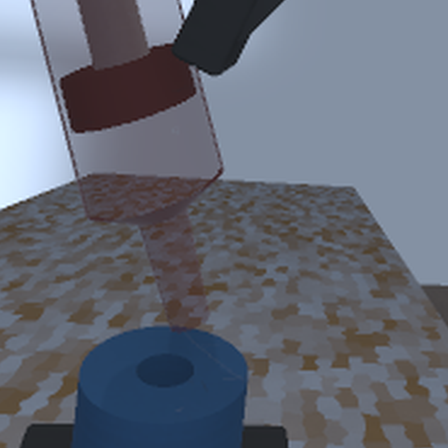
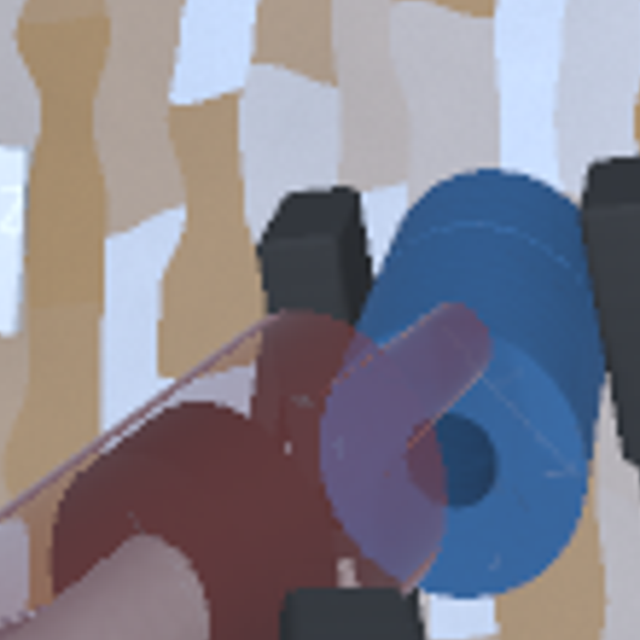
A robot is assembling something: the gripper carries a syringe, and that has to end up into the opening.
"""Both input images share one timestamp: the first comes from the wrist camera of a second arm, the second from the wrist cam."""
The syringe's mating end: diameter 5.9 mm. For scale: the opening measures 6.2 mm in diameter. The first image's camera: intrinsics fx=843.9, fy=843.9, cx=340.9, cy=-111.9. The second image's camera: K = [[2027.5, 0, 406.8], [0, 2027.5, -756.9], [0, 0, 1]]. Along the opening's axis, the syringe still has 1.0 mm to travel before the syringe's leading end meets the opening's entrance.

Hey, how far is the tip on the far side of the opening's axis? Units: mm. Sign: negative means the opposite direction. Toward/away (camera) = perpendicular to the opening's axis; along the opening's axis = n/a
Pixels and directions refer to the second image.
-8.4
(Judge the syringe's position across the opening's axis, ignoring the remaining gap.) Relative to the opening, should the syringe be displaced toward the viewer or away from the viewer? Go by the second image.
Away from the viewer
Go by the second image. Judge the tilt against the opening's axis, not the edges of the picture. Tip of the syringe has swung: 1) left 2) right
2
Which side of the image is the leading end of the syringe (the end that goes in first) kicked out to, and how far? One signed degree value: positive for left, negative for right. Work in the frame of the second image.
-20°
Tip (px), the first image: [190, 321]
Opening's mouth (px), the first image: [165, 370]
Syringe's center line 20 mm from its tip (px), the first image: [147, 157]
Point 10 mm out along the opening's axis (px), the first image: [174, 278]
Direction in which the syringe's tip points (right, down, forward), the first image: [0.26, 0.97, -0.02]
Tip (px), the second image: [460, 339]
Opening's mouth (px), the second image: [451, 460]
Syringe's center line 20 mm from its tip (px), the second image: [287, 490]
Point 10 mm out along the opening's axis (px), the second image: [425, 554]
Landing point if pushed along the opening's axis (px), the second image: [462, 332]
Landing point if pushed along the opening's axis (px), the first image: [189, 329]
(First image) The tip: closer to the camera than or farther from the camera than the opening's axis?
Farther
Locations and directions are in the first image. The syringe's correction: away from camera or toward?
Toward the camera.
